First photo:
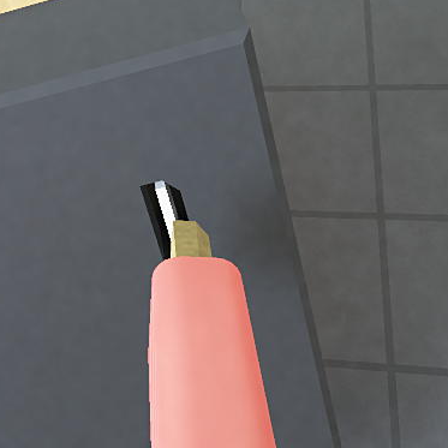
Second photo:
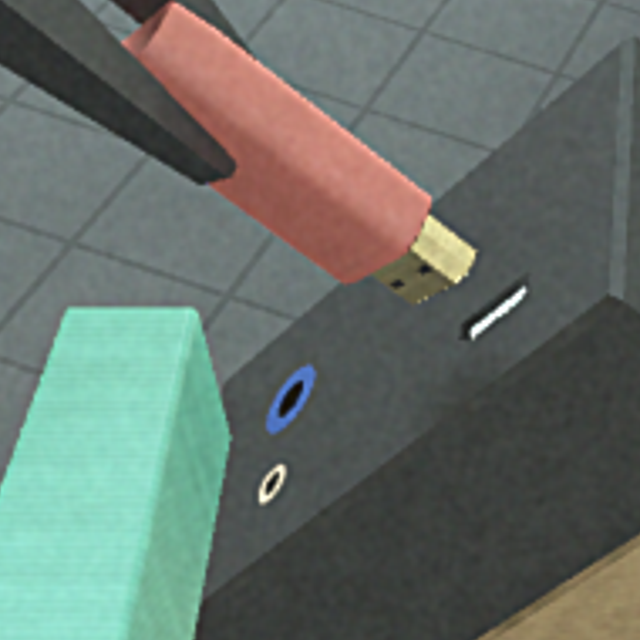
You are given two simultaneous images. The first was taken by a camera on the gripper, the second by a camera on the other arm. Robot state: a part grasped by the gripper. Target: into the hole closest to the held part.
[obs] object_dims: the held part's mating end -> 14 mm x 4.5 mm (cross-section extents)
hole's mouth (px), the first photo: [170, 224]
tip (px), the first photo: [187, 265]
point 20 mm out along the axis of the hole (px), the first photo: [188, 329]
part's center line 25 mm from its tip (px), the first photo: [205, 429]
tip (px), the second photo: [440, 282]
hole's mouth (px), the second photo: [493, 309]
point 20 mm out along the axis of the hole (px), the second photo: [377, 229]
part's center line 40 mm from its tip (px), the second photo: [195, 97]
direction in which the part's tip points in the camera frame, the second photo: [0.71, 0.54, 0.45]
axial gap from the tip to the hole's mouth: 8.9 mm
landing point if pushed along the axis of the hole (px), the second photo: [491, 316]
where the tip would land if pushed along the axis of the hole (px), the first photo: [180, 224]
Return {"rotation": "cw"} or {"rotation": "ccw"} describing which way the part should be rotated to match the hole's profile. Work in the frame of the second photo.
{"rotation": "ccw"}
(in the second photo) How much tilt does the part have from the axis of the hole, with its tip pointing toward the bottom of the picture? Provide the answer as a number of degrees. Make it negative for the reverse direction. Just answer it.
3
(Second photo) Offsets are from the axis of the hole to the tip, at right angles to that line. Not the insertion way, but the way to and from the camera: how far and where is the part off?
0.8 mm too close to the camera
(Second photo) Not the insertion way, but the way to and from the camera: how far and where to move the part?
0.8 mm farther from the camera
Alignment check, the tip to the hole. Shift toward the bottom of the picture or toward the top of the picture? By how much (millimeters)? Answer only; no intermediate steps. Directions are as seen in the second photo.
up, 0.9 mm
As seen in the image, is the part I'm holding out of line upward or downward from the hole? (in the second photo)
downward
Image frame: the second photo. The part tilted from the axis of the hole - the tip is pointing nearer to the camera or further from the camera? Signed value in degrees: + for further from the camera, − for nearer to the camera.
-1
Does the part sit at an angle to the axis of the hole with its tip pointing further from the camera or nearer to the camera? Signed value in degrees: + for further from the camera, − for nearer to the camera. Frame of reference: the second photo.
-1
